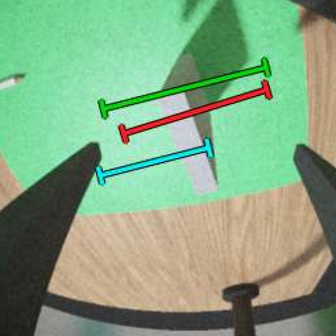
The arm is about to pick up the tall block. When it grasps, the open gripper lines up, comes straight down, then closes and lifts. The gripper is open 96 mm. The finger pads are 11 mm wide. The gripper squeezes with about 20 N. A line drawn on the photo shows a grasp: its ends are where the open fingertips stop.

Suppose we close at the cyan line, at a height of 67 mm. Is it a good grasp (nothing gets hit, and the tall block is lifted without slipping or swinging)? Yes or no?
No
